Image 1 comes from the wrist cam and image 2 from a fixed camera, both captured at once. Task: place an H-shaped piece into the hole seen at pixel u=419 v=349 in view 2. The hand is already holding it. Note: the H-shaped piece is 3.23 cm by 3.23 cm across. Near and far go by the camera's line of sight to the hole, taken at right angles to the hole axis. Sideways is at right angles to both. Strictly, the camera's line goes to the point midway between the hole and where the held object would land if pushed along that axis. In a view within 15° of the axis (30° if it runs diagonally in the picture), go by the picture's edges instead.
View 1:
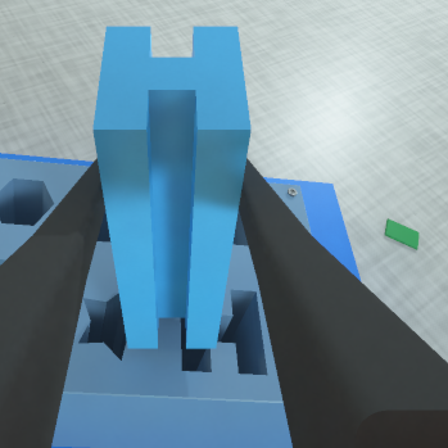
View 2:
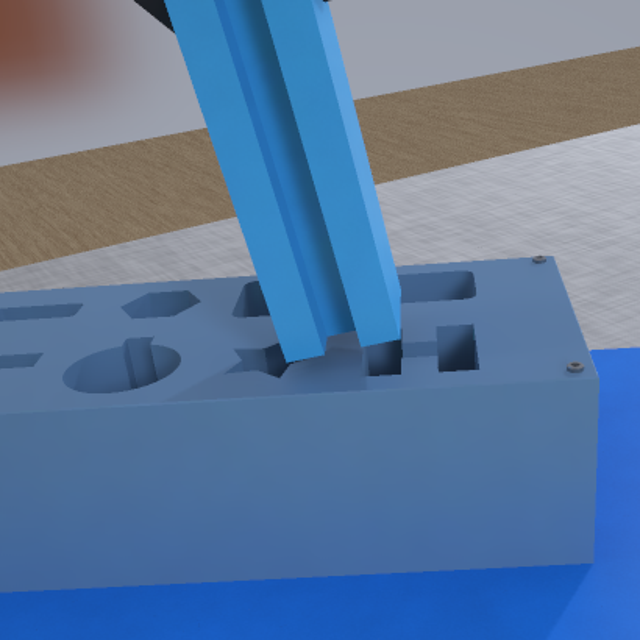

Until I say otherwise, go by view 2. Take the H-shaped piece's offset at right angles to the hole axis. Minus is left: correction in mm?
20.4 mm

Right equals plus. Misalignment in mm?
-20.4 mm

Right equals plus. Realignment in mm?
20.4 mm

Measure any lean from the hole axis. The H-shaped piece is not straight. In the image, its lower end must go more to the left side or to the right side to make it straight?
left

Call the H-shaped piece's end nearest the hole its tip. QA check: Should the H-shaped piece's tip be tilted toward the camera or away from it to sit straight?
The tip should be tilted 4° toward the camera.

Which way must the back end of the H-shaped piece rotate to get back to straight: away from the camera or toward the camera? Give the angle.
Away from the camera, 4°

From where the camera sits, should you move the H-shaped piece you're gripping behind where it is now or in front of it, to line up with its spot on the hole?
In front

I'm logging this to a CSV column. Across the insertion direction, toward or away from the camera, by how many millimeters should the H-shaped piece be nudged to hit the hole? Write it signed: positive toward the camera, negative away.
6.4
